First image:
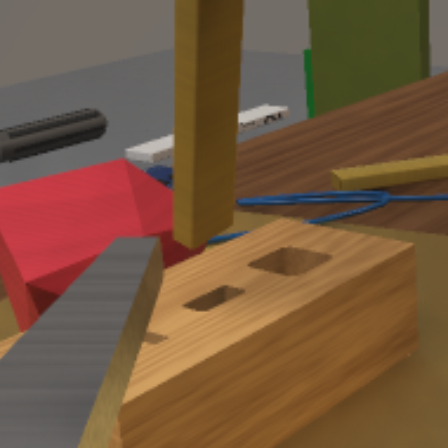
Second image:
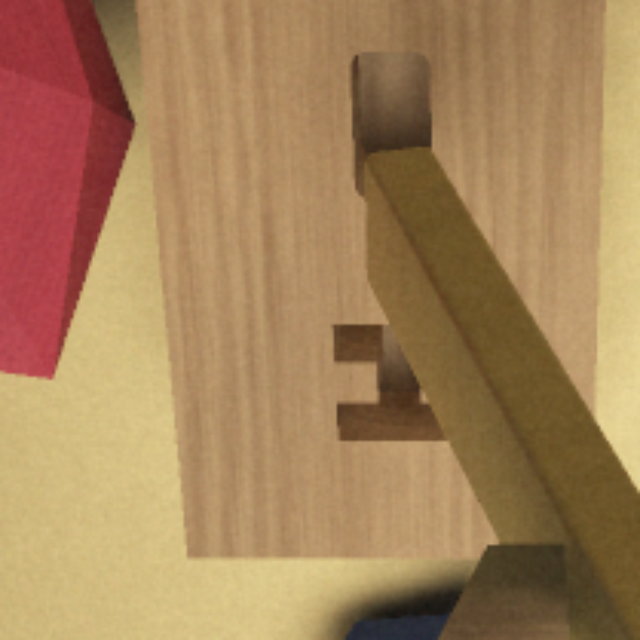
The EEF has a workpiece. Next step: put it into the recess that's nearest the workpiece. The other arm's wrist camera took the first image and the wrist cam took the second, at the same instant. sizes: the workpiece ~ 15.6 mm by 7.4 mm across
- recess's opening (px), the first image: (214, 298)
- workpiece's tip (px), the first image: (203, 231)
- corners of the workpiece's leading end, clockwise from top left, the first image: (170, 238), (213, 212), (234, 224), (192, 250)
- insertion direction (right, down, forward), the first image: [0.04, 0.93, 0.36]
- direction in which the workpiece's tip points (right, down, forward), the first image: [-0.13, 0.78, 0.61]
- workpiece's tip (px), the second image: (399, 216)
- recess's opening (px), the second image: (391, 127)
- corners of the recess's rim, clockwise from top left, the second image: (349, 52), (429, 52), (432, 200), (355, 200)
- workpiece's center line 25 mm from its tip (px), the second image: (466, 339)
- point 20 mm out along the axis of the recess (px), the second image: (382, 188)
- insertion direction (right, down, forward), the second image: [0.00, -0.52, 0.86]
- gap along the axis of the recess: 20 mm
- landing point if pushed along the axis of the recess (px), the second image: (406, 154)
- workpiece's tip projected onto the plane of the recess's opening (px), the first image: (210, 303)

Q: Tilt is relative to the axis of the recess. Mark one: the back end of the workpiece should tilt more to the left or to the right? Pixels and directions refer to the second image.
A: left

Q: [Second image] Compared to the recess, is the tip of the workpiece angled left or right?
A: Left.

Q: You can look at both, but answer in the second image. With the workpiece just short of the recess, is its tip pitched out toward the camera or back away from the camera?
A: Out toward the camera

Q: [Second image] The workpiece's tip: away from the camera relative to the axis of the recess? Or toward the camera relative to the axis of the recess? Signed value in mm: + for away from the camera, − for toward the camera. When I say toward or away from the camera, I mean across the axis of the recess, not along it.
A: +3

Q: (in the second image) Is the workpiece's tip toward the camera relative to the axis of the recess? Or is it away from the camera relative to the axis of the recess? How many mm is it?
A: 3 mm away

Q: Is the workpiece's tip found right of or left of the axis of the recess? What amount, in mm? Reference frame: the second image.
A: 2 mm right

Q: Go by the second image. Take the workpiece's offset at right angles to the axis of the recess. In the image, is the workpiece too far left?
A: No
